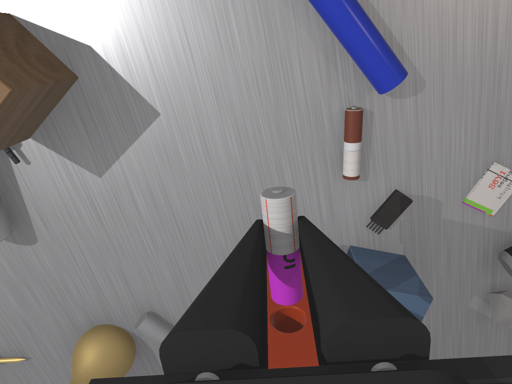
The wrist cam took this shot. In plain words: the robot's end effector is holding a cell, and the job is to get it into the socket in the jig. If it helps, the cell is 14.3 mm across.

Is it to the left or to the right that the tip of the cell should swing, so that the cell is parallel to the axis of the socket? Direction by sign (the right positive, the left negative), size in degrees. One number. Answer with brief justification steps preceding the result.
Tip at (287, 295)
50 mm back along its center line: (277, 192)
If it were straight, that would be at (281, 194)
The difference has a component of 3.5 px to the left
At about 2.54 px/mm, that's 3.5 / 2.54 = 1.4 mm
Its tail end leans asin(1.4 / 50) = 2° that way, so its tip points to the right
Answer: -2

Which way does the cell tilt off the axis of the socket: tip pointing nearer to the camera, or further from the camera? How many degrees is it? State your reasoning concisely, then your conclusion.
If it were straight, the cell would be seen about 49° from end-on
It's seen about 52° from end-on
Its tail end leans 52 - 49 = 3° further from the camera, so its tip points nearer to the camera
Answer: 3 degrees nearer
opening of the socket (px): (288, 318)
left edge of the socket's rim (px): (271, 319)
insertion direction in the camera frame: [0.08, 0.91, 0.40]
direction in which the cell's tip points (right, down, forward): [0.11, 0.93, 0.35]

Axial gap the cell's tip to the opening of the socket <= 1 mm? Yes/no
no
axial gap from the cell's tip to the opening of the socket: 14.7 mm
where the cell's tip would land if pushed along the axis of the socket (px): (288, 320)
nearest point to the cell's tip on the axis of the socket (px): (287, 293)
